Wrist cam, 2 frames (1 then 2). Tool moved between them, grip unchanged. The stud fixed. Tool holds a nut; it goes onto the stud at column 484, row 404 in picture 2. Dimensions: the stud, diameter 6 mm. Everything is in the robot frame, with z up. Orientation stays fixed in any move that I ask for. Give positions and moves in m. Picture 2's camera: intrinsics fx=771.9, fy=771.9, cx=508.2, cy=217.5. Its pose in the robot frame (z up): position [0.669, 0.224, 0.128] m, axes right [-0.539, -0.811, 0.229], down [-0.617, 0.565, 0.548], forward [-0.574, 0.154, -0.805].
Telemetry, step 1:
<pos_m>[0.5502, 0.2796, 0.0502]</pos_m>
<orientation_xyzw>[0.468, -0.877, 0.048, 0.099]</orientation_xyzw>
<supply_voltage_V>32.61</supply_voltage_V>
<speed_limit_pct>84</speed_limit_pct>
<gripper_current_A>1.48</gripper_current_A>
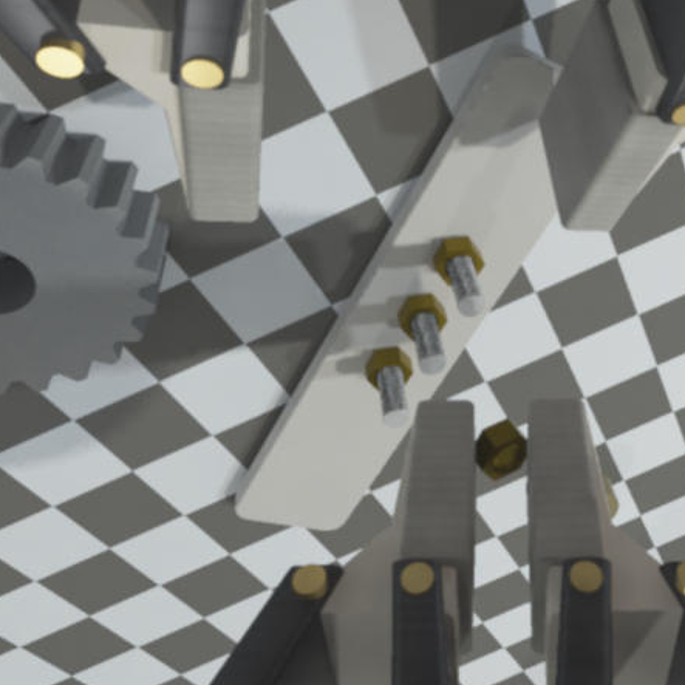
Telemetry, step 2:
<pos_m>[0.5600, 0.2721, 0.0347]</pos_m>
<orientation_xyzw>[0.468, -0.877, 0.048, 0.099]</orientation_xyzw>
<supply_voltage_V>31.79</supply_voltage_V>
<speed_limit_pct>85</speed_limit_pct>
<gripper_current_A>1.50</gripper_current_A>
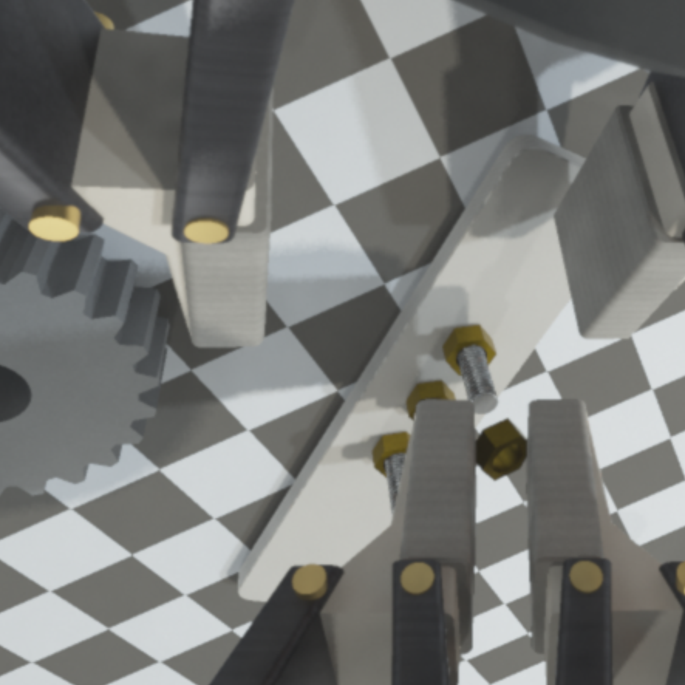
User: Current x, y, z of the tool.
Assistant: [0.5600, 0.2721, 0.0347]
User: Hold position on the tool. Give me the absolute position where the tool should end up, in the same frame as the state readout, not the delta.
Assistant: [0.5600, 0.2721, 0.0347]
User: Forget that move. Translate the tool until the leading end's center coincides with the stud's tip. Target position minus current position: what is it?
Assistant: [0.0000, 0.0000, -0.0088]
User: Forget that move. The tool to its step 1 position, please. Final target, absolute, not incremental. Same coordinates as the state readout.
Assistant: [0.5502, 0.2796, 0.0502]
